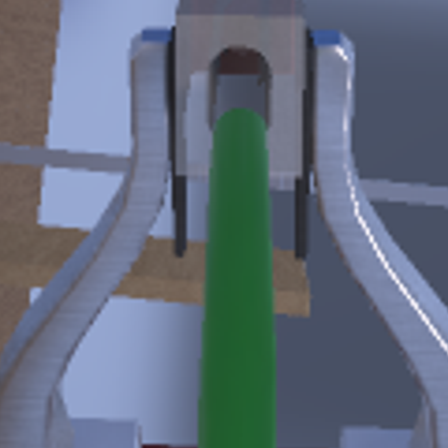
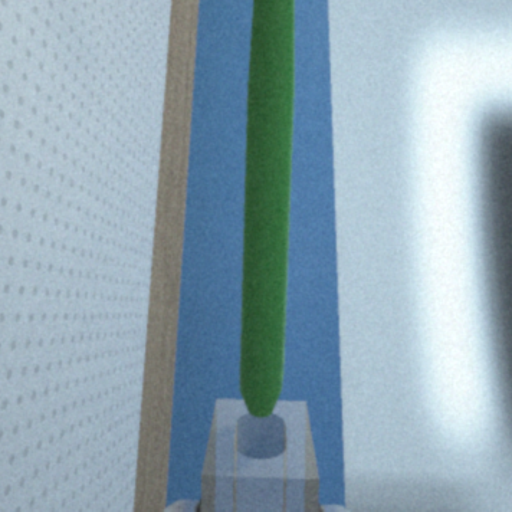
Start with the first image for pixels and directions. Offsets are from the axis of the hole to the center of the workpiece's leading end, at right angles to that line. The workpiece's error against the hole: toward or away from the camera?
Away

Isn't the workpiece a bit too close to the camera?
No

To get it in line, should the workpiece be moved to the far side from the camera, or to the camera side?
To the camera side, 2.6 mm.

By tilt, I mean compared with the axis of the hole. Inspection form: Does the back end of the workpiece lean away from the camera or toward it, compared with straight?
The back end leans 5.2° away from the camera.

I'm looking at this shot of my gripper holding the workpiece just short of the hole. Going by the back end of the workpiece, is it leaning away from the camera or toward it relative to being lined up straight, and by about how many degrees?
Away from the camera, 5.2°

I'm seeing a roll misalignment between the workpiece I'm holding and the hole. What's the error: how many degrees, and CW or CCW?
5.4° CW

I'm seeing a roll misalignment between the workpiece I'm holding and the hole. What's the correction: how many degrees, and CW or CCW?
5.4° CCW
